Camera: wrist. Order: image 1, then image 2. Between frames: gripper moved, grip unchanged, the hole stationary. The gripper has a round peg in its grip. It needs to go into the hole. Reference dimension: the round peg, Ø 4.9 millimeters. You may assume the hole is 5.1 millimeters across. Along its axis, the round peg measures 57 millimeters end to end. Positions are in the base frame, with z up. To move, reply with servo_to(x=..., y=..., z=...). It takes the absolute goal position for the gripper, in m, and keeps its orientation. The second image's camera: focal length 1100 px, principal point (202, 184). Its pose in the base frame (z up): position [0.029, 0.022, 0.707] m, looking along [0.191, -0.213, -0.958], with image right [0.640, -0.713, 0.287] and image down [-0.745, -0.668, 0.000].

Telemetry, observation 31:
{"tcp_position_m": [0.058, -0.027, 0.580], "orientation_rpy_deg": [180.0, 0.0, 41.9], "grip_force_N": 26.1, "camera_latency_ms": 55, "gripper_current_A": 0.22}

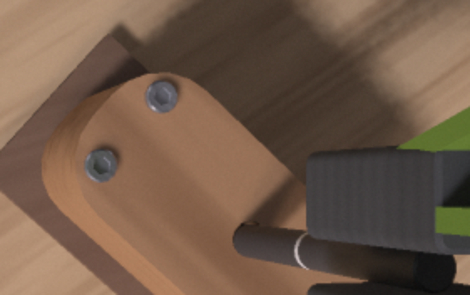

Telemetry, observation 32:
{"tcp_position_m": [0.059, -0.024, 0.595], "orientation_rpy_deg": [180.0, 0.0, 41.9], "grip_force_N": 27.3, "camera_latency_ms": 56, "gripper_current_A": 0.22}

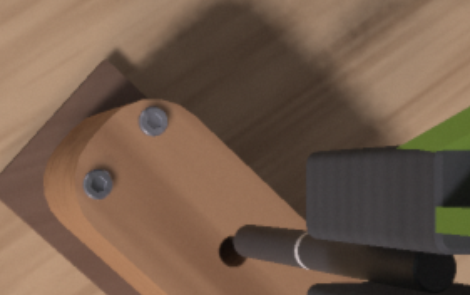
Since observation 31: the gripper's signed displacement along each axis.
[0.001, 0.003, 0.015]
